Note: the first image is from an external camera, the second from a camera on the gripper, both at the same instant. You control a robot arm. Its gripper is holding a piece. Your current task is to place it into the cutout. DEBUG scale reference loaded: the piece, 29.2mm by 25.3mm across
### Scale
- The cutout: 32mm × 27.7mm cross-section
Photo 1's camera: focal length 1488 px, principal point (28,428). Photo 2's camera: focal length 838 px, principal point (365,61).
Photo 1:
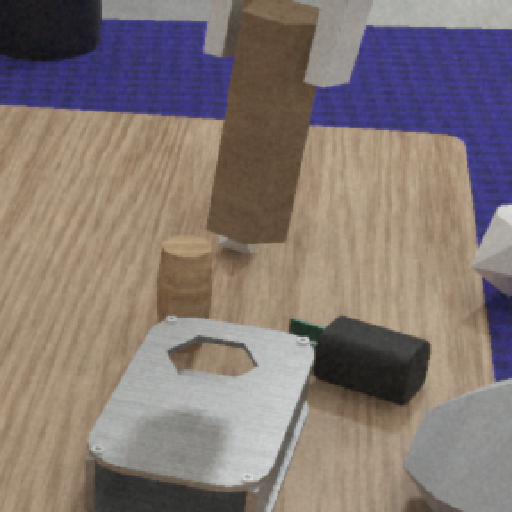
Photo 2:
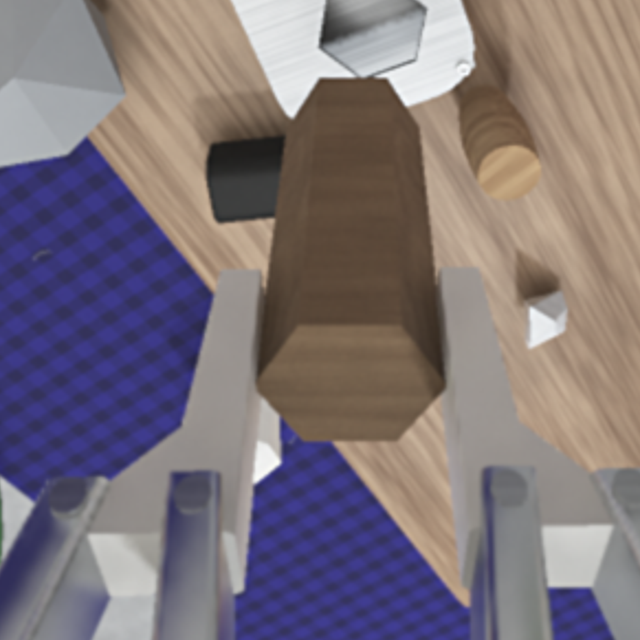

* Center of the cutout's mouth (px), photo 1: (212,358)
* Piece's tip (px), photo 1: (246,227)
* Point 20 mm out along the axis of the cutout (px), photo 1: (215,306)
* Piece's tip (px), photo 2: (353,127)
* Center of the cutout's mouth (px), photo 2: (372,28)
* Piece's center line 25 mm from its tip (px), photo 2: (352,199)
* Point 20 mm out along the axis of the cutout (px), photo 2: (377,58)
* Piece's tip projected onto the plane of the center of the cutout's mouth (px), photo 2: (345,39)
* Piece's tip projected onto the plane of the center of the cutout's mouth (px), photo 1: (235,361)

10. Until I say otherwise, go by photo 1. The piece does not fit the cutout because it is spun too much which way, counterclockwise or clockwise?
clockwise

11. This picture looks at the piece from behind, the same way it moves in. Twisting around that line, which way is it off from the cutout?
Clockwise.

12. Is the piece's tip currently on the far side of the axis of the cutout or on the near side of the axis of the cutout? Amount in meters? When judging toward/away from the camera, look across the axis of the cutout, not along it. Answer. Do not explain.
Near side, 0.0010 m

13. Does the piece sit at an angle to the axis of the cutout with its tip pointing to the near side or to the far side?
Near side

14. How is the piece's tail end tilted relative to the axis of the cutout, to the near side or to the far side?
Far side

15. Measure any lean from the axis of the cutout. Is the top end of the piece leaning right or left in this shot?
Right.

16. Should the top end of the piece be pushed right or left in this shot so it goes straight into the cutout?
Left.

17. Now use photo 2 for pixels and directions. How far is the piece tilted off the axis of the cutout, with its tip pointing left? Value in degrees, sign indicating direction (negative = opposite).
-3.5
